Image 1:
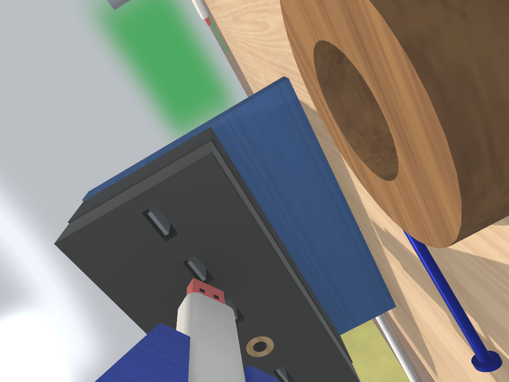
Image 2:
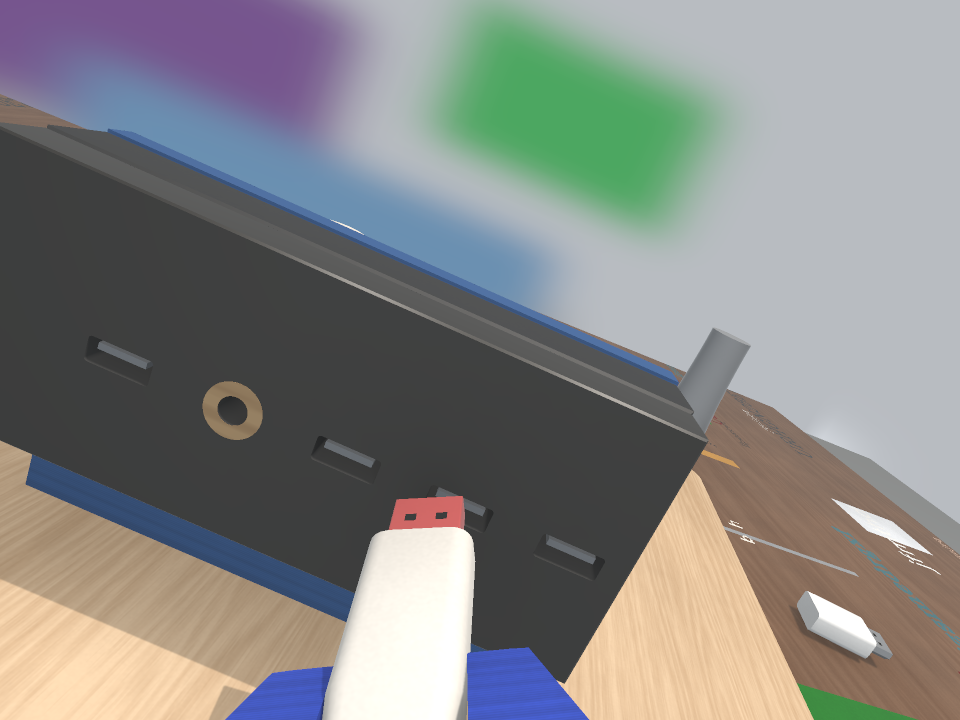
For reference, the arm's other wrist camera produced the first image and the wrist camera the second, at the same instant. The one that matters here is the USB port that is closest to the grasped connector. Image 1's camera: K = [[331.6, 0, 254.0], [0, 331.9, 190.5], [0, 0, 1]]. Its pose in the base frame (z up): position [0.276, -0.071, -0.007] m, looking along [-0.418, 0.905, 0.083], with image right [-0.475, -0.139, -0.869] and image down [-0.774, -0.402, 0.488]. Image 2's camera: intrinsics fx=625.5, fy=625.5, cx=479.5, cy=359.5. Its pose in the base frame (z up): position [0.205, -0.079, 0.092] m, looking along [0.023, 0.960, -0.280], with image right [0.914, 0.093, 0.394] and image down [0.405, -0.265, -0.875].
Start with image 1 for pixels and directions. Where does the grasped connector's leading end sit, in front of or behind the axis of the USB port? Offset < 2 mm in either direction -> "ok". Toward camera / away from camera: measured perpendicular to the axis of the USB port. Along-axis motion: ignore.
Behind
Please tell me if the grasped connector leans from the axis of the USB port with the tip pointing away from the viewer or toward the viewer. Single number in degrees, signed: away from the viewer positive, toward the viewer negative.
8
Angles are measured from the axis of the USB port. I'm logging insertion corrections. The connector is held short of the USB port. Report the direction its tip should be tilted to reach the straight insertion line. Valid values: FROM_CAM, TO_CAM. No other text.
TO_CAM
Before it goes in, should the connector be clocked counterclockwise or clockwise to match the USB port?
clockwise
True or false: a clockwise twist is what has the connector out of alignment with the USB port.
False
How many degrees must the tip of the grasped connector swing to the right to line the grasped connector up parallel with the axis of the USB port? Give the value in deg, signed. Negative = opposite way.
1
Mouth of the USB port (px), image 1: (199, 271)
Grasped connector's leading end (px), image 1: (205, 289)
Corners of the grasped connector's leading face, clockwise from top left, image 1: (193, 277), (223, 291), (217, 301), (186, 287)
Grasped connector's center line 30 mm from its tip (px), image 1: (208, 354)
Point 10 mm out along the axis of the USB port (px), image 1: (198, 290)
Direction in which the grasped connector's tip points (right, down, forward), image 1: [-0.16, -0.28, 0.95]
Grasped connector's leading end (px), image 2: (430, 507)
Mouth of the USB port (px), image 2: (457, 509)
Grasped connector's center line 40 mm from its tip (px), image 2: (396, 706)
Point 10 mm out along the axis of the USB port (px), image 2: (450, 538)
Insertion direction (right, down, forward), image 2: [0.09, -0.27, 0.96]
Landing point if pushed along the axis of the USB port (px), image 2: (434, 496)
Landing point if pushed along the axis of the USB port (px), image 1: (205, 281)
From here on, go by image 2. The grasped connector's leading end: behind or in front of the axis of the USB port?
In front
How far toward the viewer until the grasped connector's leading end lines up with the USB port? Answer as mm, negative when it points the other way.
-1.2
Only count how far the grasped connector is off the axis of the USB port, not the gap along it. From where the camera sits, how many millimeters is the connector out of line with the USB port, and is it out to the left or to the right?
4.8 mm, to the left
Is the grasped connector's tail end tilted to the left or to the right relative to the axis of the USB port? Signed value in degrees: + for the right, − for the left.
5
